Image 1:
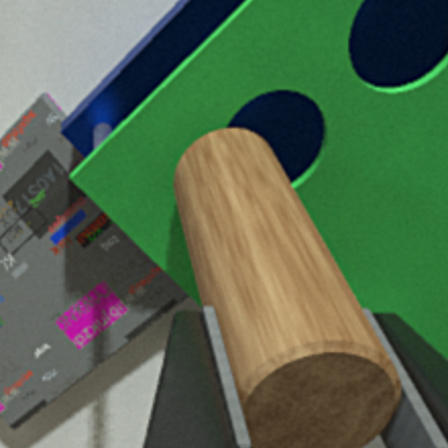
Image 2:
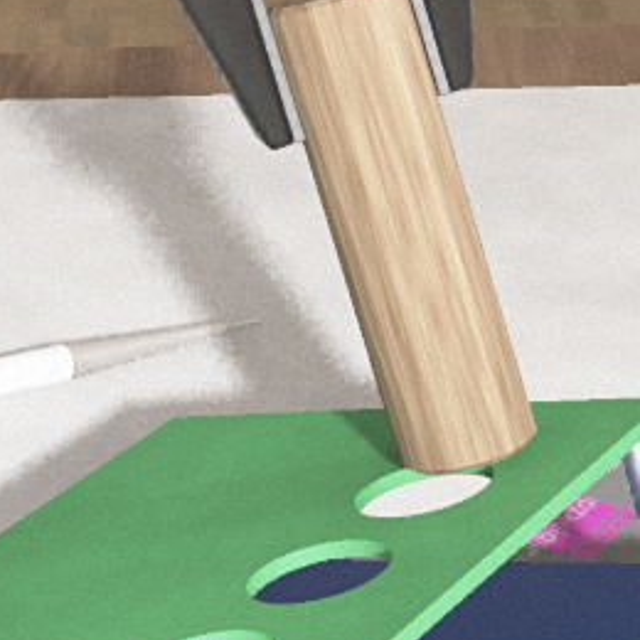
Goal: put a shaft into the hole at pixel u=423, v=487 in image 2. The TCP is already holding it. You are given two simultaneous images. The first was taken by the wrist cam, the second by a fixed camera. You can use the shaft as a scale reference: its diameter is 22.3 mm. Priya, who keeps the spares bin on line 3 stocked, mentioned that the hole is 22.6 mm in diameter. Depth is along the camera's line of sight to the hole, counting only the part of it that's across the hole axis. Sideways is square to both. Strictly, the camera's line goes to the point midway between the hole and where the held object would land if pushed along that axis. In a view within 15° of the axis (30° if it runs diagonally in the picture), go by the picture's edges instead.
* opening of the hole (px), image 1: [273, 145]
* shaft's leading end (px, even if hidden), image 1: [223, 178]
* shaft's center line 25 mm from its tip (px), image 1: [244, 229]
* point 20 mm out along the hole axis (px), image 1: [294, 180]
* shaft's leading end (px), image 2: [469, 450]
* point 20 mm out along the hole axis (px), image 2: [389, 371]
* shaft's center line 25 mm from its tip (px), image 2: [426, 307]
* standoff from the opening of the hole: 1.4 mm
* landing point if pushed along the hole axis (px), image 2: [472, 458]
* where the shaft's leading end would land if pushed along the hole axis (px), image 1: [222, 175]
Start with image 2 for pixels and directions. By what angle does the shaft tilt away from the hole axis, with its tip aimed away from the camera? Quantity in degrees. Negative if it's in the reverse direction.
-1.2
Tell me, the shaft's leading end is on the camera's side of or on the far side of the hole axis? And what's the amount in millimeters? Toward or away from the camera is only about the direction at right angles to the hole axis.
8.3 mm to the far side
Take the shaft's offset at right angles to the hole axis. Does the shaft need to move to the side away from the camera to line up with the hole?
No
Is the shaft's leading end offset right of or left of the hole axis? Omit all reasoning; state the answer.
right
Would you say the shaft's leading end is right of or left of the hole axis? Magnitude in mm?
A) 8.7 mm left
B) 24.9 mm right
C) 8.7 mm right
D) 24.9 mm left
C
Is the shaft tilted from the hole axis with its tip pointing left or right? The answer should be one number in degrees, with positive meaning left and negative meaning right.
-0.9
